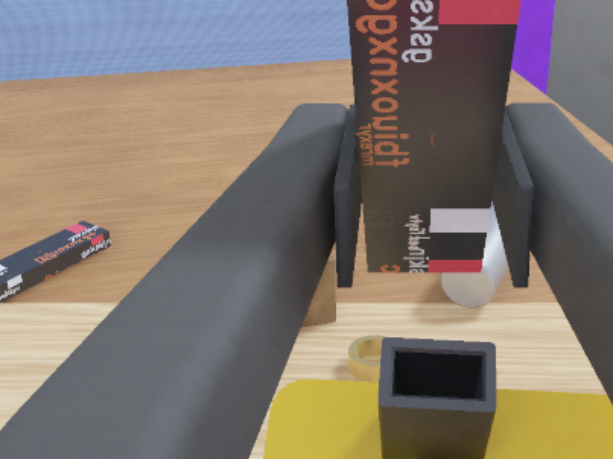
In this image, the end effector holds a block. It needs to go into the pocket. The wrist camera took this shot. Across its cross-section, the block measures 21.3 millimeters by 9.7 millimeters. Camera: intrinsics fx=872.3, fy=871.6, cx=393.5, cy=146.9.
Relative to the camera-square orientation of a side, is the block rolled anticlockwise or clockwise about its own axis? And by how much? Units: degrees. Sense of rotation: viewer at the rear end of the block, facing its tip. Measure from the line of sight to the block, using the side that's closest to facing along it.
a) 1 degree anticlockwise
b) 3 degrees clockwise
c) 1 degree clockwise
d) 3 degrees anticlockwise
d

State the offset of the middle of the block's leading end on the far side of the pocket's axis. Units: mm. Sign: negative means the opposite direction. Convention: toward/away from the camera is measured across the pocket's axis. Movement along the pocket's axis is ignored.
-5.2

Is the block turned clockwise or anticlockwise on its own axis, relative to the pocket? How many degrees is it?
anticlockwise, 3 degrees

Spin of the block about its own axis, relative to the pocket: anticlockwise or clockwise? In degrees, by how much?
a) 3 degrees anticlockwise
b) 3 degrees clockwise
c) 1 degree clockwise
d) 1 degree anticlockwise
a
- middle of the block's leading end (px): [423, 250]
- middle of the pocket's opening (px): [437, 373]
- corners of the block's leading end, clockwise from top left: [368, 228], [478, 228], [481, 273], [367, 273]
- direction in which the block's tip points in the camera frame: [0.01, 0.59, 0.81]
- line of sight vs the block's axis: 29 degrees
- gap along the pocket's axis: 74.4 mm
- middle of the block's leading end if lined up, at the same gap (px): [448, 228]
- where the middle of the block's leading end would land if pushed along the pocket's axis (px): [419, 391]
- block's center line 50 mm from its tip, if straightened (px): [429, 80]
